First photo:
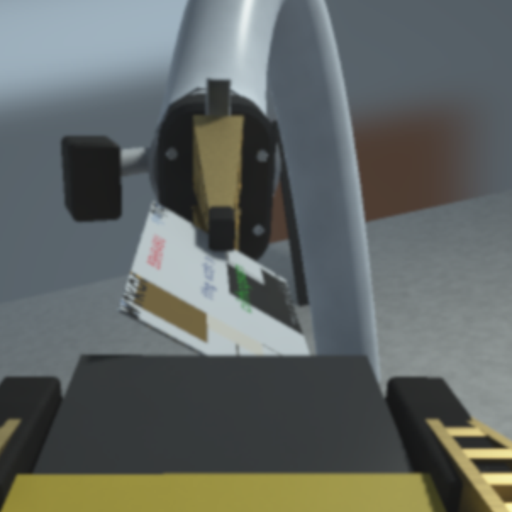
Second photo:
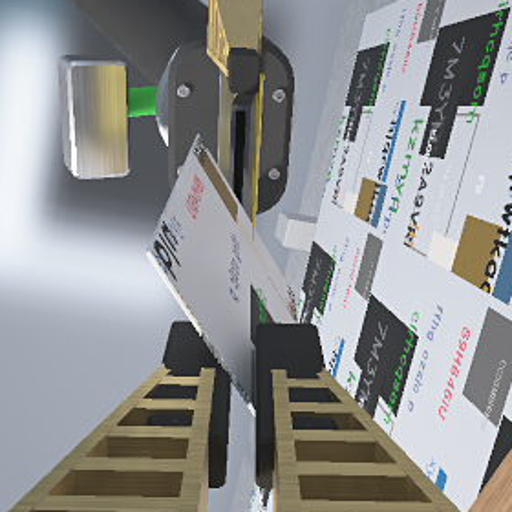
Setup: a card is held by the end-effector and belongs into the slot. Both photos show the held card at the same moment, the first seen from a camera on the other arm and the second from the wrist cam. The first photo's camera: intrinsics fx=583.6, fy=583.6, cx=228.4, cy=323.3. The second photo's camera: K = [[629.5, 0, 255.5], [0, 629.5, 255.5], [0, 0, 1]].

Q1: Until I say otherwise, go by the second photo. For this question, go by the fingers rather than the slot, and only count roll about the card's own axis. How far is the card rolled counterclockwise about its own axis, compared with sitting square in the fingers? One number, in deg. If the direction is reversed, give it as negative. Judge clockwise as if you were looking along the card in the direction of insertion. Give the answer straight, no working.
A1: 31
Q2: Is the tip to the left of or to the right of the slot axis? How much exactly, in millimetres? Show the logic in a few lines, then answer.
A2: Tip at (247, 219), slot at (236, 209)
Gap along the axis ≈ 3.7 mm
Pushed straight in, it lands at (248, 214)
Its miss has a component of 12.4 px right
Scale that way ≈ 3.51 px/mm
Offset = 12.4 / 3.51 = 3.5 mm
So: 3.5 mm right
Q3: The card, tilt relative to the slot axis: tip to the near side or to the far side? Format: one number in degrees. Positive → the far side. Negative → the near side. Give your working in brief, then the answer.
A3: Tip at (247, 219)
50 mm back along its center line: (245, 295)
If it were straight, that would be at (233, 301)
The difference has a component of 8.1 px to the near side
At about 4.31 px/mm, that's 8.1 / 4.31 = 1.9 mm
Its tail end leans asin(1.9 / 50) = 2° that way, so its tip points to the far side
So: 2
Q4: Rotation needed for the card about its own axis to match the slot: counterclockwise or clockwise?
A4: Clockwise
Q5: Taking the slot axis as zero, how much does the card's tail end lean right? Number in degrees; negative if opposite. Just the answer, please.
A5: 2
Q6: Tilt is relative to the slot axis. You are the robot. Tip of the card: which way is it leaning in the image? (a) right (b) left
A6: b
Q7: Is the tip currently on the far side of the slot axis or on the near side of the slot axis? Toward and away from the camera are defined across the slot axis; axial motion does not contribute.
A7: Far side
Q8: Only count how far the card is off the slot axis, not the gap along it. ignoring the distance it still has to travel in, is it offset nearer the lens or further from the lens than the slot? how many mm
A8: further from the lens, 0.9 mm
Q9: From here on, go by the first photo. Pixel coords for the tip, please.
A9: (230, 369)
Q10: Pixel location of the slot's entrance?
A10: (224, 365)
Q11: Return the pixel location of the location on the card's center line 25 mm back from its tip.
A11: (226, 318)
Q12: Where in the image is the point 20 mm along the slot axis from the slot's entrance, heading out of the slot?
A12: (224, 319)
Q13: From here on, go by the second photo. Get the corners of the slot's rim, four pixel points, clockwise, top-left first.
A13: (236, 110), (246, 110), (237, 297), (228, 296)
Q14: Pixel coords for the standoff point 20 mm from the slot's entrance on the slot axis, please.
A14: (231, 234)
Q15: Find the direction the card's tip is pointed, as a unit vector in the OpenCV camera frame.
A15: [0.00, -0.37, 0.93]
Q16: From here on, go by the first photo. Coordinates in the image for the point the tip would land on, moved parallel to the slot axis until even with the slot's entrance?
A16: (230, 379)
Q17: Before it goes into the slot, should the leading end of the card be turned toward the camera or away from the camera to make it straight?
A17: away
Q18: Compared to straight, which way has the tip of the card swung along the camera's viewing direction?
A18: Toward the camera
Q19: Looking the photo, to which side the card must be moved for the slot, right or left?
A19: Left
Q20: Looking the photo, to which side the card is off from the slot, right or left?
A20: Right
